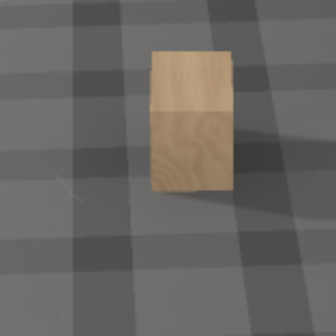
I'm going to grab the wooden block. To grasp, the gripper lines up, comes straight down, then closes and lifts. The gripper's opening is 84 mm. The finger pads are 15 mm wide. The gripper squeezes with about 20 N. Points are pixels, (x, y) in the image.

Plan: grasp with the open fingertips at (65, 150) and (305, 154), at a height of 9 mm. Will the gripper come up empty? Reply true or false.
false
